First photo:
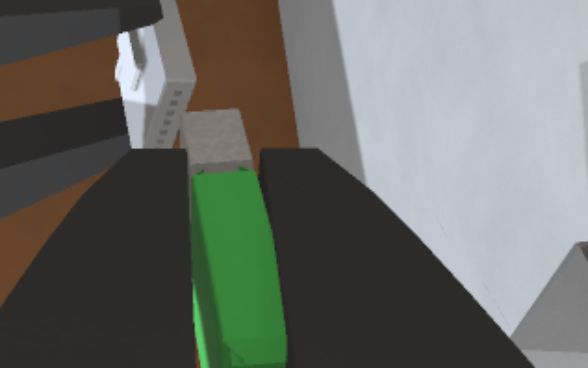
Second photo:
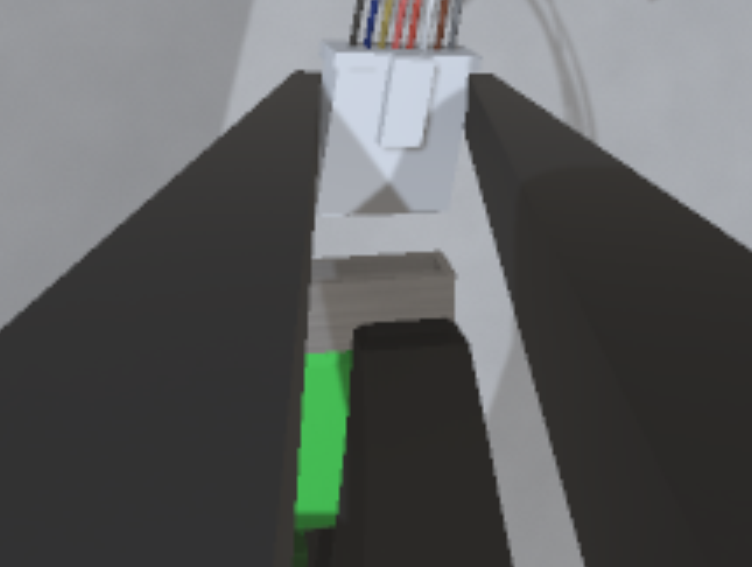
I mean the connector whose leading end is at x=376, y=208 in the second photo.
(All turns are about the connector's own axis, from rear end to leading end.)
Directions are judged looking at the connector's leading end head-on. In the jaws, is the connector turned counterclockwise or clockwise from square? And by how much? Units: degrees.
Clockwise, 22°

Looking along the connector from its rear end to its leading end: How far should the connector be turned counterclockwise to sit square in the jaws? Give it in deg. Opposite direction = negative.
-22

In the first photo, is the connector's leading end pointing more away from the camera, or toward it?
Toward

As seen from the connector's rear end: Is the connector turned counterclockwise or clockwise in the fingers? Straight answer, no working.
Counterclockwise

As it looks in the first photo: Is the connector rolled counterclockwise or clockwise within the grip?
Clockwise
